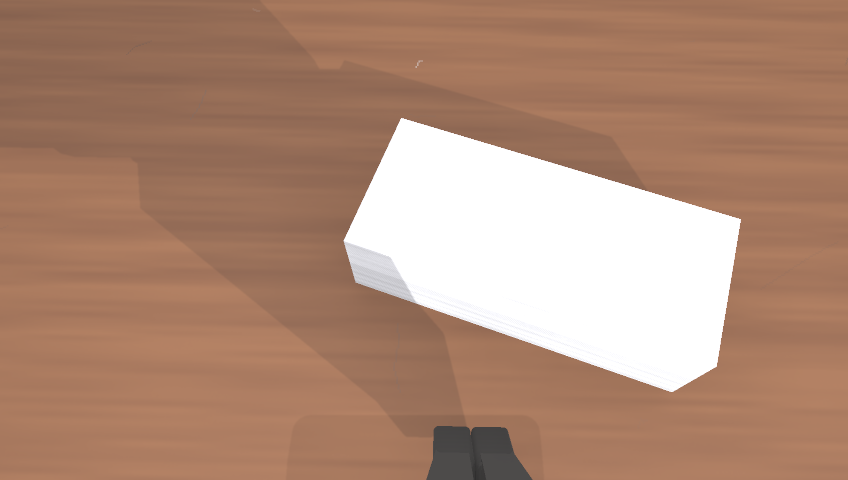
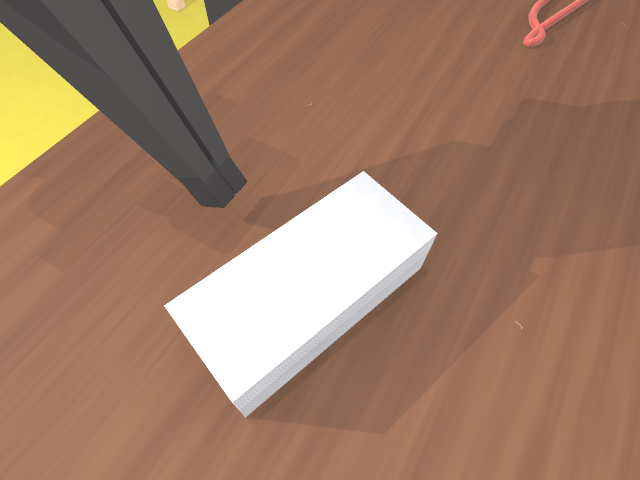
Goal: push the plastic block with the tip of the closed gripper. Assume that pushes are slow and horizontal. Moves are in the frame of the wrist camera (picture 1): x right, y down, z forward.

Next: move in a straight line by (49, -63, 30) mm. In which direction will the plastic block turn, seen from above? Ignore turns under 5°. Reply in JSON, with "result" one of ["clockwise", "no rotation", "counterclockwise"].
{"result": "counterclockwise"}

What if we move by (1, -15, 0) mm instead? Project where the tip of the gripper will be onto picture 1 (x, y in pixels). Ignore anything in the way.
(474, 403)
